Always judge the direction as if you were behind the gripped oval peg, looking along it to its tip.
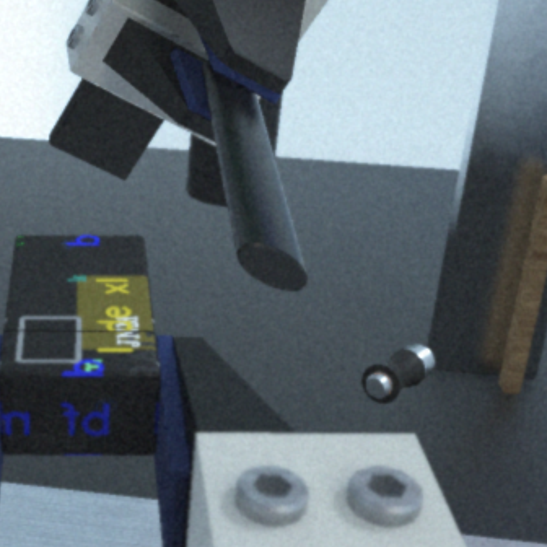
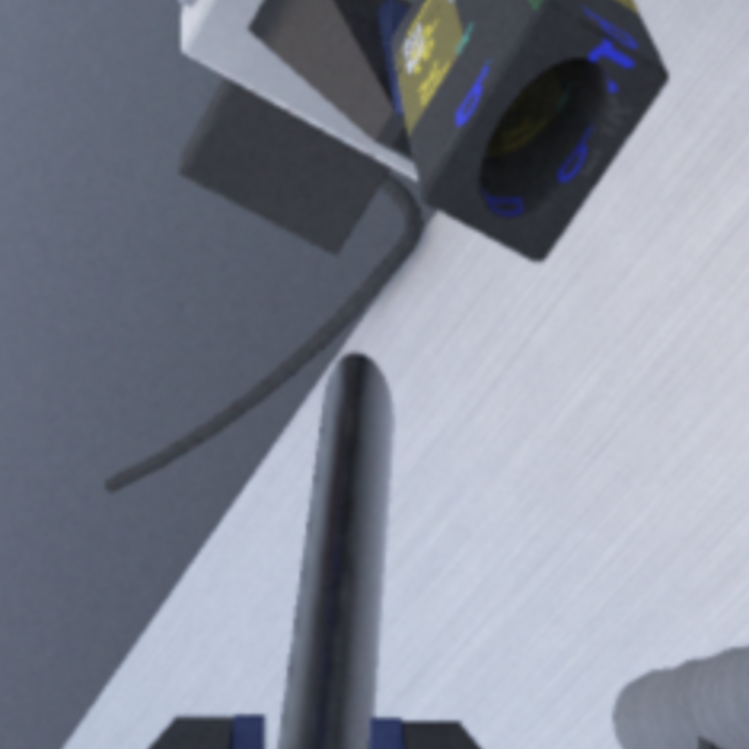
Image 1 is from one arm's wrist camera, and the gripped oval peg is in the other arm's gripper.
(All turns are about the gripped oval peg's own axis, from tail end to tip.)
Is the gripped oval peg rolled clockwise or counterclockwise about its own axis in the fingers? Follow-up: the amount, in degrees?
Counterclockwise, 4 degrees
